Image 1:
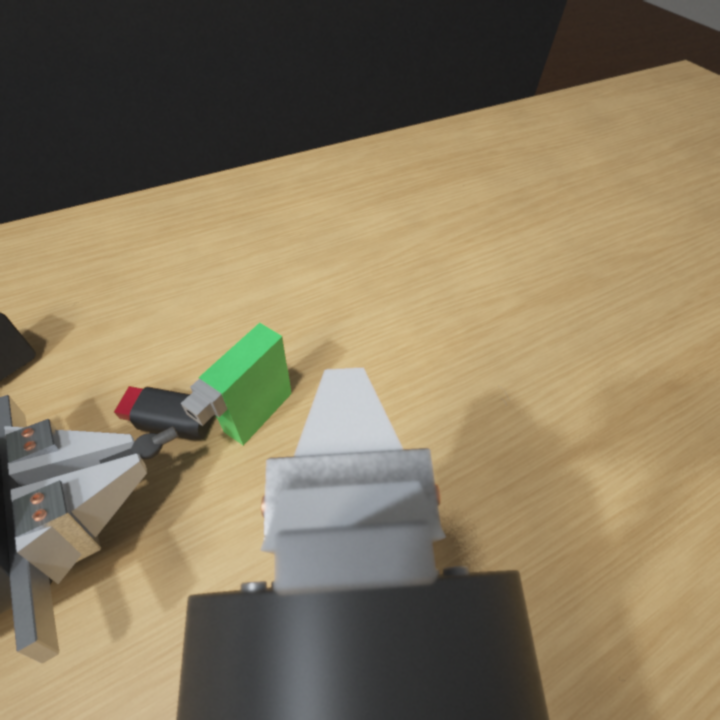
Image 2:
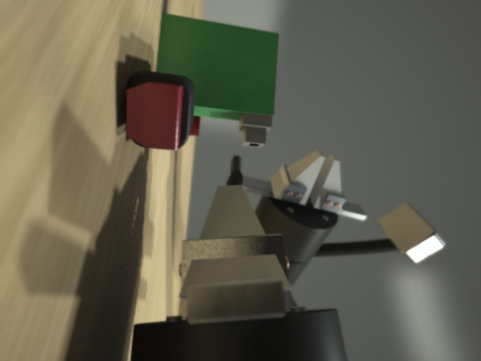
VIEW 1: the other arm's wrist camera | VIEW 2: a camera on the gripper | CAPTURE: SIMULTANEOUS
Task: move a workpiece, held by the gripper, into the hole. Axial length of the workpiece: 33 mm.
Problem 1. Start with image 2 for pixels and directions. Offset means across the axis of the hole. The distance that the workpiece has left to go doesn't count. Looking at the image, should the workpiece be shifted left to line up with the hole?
No
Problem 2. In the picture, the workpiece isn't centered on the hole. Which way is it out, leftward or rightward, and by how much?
Leftward, 8.1 mm
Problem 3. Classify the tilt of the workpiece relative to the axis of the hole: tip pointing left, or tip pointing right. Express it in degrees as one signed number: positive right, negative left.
-1.7
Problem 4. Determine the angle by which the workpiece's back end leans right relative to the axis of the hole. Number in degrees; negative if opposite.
1.7
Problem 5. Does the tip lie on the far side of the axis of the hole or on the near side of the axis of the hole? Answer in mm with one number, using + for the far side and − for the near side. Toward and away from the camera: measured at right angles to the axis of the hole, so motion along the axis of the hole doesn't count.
-6.3
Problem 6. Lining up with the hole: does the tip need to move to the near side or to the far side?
Far side
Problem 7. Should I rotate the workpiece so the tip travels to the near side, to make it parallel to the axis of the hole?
Yes
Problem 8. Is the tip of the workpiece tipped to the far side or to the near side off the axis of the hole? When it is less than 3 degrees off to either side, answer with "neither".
Far side
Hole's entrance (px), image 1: [191, 414]
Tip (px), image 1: [175, 431]
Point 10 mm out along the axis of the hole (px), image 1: [174, 430]
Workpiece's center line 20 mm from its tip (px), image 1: [133, 453]
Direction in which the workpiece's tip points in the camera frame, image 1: [0.83, -0.45, 0.33]
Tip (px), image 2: [235, 158]
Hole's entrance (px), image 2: [253, 144]
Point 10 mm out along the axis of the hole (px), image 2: [251, 164]
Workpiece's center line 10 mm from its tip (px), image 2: [234, 176]
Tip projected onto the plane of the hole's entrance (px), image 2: [237, 141]
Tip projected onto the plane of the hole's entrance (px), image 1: [189, 418]
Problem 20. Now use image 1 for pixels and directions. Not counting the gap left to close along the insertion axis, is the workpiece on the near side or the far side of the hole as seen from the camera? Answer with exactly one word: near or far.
far
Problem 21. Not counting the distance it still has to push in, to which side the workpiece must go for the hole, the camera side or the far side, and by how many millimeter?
To the camera side, 10.3 mm.
